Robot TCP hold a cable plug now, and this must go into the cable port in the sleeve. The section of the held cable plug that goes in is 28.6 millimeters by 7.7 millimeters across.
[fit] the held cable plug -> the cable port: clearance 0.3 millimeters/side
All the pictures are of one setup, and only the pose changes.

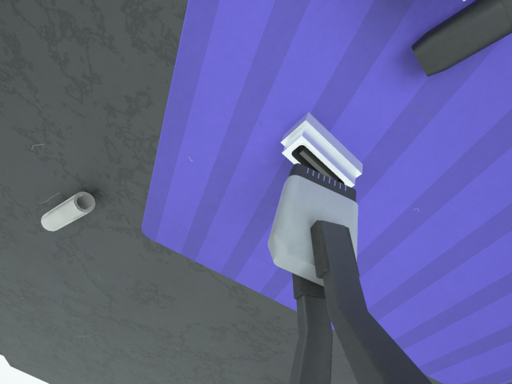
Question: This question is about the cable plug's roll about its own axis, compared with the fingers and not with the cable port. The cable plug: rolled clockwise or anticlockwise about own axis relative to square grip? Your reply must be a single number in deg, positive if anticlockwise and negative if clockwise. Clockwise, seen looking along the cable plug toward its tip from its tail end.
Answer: 0
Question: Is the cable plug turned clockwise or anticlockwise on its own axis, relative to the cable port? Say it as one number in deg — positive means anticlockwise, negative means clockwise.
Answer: 17
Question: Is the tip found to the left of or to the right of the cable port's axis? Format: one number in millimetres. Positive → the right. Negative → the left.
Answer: 3.2
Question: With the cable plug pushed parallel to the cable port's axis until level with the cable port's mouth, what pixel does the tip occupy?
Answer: (327, 162)

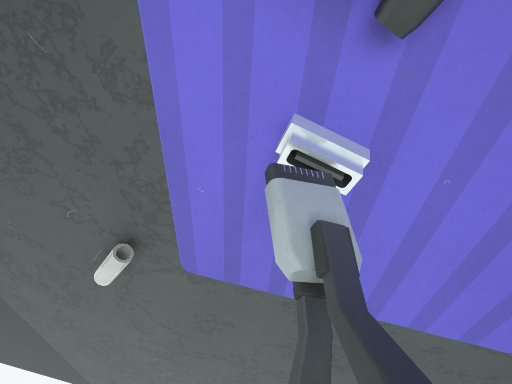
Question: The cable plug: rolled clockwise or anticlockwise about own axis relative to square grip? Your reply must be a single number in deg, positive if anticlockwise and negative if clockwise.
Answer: 0
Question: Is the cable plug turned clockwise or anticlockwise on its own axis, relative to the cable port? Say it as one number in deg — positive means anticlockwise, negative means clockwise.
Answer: 1
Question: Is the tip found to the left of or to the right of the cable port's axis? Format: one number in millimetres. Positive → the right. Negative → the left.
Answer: -7.8
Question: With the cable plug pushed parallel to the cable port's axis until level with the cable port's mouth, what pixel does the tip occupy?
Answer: (301, 160)

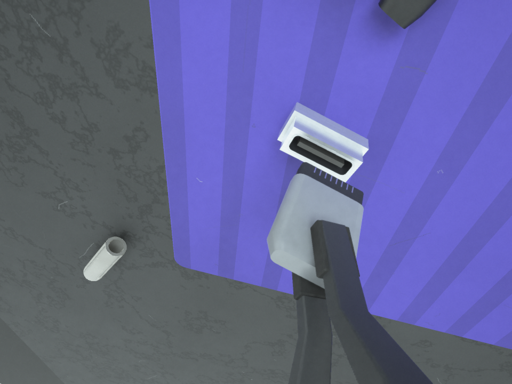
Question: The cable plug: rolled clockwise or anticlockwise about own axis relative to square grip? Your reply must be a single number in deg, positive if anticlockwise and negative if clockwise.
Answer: 0
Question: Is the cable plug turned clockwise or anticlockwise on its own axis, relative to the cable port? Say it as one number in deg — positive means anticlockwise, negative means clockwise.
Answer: 3
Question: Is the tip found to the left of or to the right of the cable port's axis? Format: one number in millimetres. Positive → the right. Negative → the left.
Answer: 5.1
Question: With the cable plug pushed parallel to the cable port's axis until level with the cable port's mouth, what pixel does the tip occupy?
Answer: (331, 162)

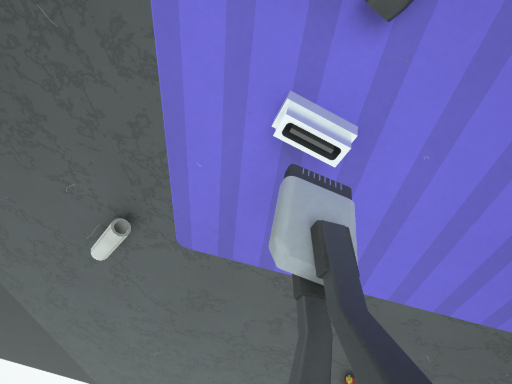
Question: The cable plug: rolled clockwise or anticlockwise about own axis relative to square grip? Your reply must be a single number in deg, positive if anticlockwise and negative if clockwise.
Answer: 0
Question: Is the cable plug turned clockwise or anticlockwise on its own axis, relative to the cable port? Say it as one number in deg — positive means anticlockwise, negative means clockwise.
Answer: 3
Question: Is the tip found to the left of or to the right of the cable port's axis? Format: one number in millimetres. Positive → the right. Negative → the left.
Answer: 5.8
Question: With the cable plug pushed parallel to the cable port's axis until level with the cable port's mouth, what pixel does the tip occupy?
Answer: (323, 147)
